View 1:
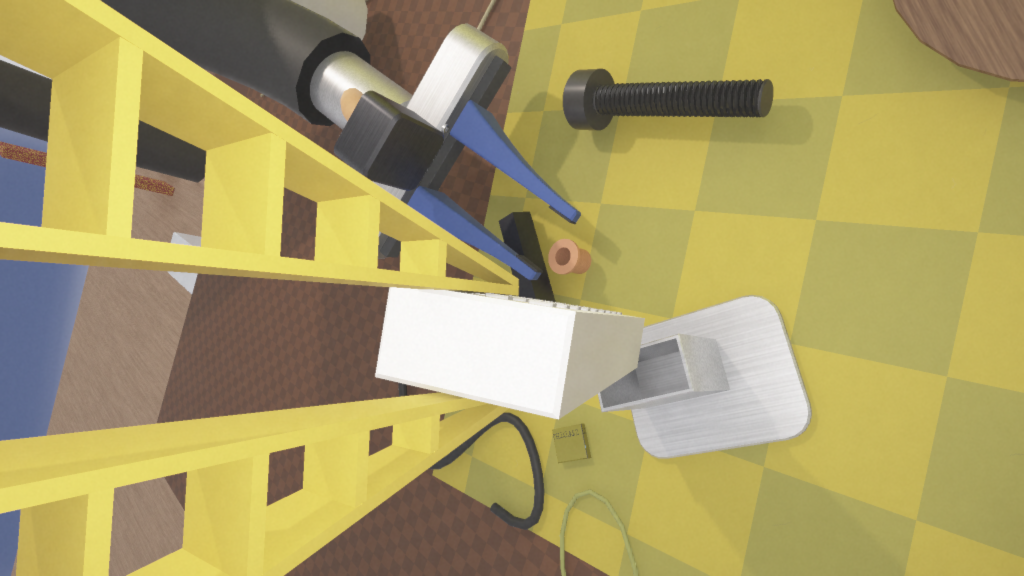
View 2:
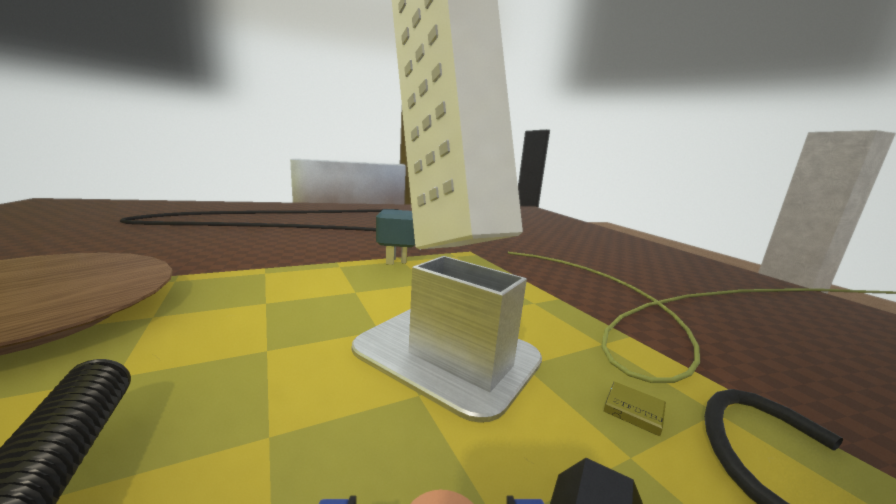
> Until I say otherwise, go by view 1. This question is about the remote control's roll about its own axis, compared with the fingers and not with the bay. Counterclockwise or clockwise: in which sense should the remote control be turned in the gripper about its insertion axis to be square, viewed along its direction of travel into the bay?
Counterclockwise
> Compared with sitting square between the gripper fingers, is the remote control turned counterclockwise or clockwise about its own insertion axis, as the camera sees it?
Clockwise
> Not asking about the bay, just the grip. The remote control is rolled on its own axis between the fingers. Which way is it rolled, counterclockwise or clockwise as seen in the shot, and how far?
Clockwise, 7°
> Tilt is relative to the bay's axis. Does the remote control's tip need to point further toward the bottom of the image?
Yes
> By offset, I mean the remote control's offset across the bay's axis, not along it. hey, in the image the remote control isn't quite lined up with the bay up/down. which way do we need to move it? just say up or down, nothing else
down
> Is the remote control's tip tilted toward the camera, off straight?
No.
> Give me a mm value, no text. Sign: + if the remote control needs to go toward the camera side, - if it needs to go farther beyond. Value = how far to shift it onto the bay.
11.8
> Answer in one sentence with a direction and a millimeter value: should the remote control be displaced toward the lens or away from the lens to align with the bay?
It should be displaced 11.8 mm toward the lens.
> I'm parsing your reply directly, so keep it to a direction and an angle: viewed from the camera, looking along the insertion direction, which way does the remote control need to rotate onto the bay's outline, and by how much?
counterclockwise 25°
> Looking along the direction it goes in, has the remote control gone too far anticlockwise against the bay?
No
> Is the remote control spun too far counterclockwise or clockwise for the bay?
Clockwise
